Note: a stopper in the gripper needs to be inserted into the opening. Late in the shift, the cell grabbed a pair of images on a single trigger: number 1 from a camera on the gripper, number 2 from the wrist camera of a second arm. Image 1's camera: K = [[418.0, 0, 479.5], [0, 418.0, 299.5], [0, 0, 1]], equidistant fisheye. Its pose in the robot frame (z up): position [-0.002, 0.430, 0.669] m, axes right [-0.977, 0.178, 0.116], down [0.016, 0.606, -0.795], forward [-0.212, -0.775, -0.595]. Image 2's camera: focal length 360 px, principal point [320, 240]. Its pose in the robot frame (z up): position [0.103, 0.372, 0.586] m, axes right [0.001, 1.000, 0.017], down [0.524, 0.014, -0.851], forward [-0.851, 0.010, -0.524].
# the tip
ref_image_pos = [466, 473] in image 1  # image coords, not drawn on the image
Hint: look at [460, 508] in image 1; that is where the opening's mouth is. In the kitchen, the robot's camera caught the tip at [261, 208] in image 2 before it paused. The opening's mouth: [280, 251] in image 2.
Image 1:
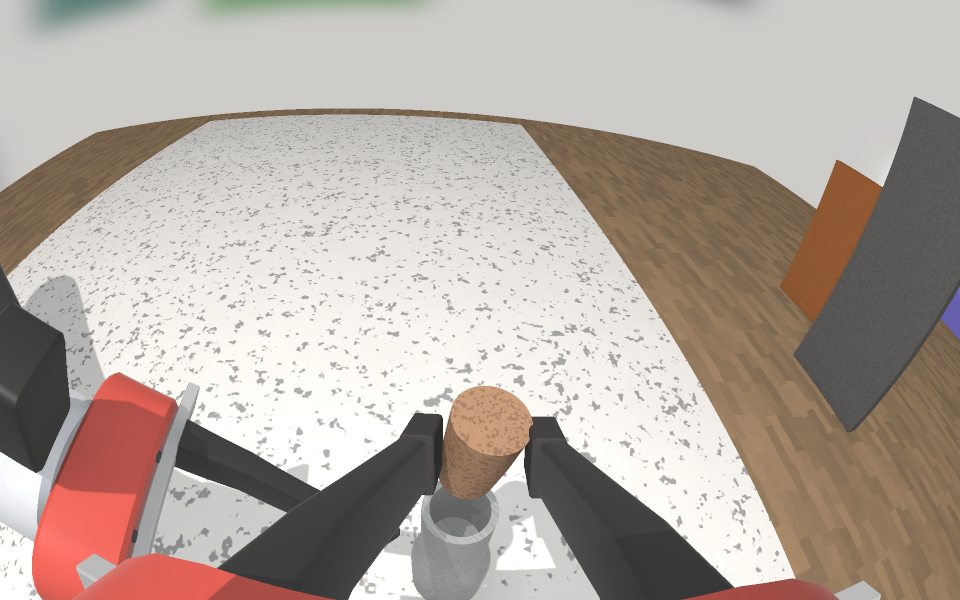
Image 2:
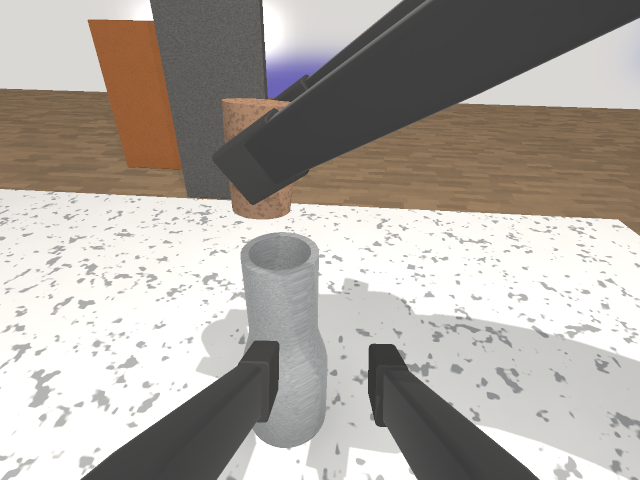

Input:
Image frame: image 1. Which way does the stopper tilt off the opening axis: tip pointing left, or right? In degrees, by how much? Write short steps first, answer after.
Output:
Tip at [466, 473]
30 mm back along its center line: [484, 435]
If it were straight, that would be at [474, 432]
The difference has a component of 10.7 px right
At about 2.89 px/mm, that's 10.7 / 2.89 = 3.7 mm
Its upper end leans asin(3.7 / 30) = 7° that way, so its tip points left
Answer: Left, 7°

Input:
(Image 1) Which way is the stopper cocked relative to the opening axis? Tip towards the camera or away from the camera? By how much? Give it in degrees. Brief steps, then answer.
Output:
Tip at [466, 473]
30 mm back along its center line: [484, 435]
If it were straight, that would be at [474, 432]
The difference has a component of 1.1 px towards the camera
At about 2.32 px/mm, that's 1.1 / 2.32 = 0.5 mm
Its upper end leans asin(0.5 / 30) = 1° that way, so its tip points away from the camera
Answer: Away, 1°

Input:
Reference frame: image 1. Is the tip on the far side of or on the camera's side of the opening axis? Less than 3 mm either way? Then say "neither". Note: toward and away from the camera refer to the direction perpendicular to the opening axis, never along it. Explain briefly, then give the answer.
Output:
Image 1: tip at [466, 473], opening at [460, 508]
Image 2: tip at [261, 208], opening at [280, 251]
Let g be the gap along the axis, d the offset away from image 1's camera, and s the offset to the right in image 1
s ≈ -0.4 mm
In image 1 it looks 14.7 mm out along the axis: 0.42 g + 0.91 d = 14.7
In image 2 it looks 17.9 mm out along the axis: 0.83 g + 0.24 d + 0.5 s = 17.9
Solving: g = 19.8 mm, d = 7.0 mm
Answer: Far side
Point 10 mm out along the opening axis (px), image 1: [462, 499]
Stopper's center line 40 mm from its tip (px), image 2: [261, 104]
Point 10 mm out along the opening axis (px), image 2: [279, 231]
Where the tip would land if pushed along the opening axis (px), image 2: [264, 249]
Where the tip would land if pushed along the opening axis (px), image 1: [462, 494]
